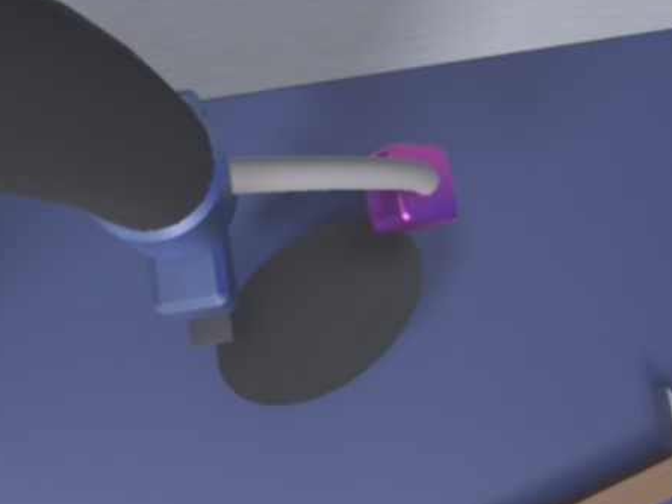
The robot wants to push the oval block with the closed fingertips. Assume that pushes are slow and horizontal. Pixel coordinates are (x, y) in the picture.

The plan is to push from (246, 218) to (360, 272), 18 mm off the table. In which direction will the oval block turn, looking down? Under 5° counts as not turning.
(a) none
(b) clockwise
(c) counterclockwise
b

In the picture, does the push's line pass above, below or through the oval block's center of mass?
Above it

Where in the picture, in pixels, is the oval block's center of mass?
(320, 312)

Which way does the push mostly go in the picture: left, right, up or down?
right
